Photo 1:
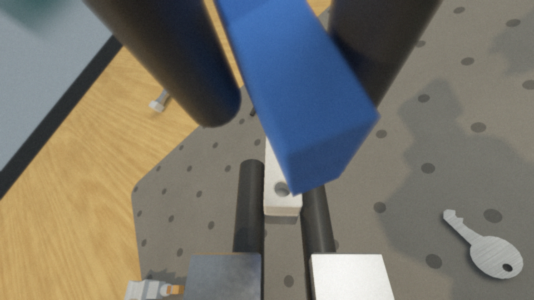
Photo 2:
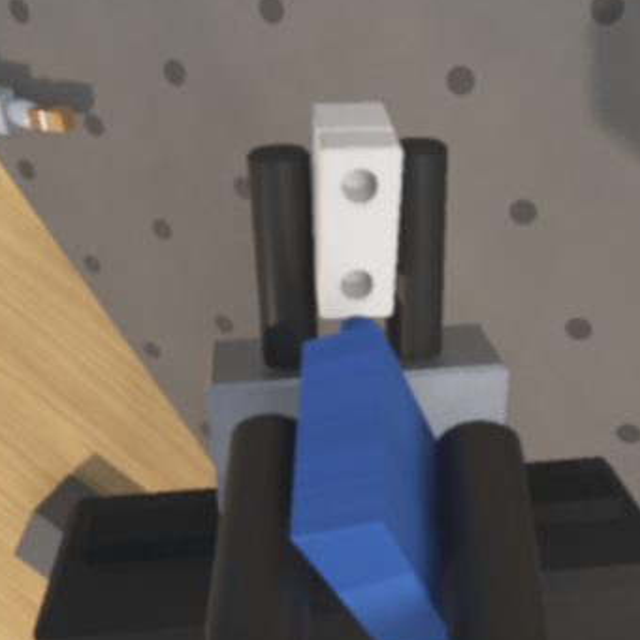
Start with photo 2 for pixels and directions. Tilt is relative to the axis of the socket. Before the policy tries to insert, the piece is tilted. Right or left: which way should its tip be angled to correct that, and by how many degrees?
Left, 9 degrees
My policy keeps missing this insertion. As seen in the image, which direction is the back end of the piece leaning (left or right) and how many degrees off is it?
Left, 9 degrees
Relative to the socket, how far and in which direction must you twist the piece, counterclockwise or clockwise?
Twist it 23° clockwise.
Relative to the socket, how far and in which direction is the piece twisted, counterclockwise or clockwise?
It's twisted 23° counterclockwise.
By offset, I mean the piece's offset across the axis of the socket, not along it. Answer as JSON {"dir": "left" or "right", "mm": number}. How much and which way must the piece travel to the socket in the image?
{"dir": "right", "mm": 1.7}
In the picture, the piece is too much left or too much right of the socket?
Too much left
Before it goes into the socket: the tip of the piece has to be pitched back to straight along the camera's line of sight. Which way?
Away from the lens
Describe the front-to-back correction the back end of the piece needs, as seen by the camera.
Leaning toward the camera
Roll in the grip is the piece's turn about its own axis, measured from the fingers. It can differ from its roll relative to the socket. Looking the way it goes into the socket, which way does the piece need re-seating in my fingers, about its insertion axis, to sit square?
Clockwise
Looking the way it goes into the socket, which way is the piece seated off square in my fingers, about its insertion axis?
Counterclockwise
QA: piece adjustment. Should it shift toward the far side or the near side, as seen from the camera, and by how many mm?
Near side, 6.5 mm
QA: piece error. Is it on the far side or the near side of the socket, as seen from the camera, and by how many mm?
Far side, 6.5 mm
